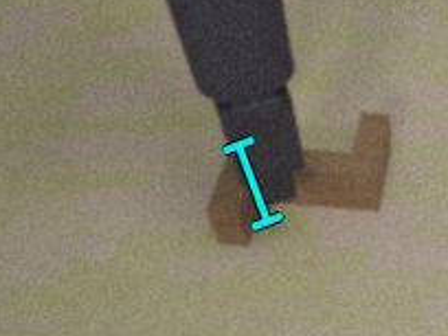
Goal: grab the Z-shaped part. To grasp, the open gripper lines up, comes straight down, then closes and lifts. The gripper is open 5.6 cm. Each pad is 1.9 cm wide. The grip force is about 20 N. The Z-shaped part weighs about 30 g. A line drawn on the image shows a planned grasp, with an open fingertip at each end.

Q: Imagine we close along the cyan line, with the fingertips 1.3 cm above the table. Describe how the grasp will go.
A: It's held firmly, and lifts cleanly.
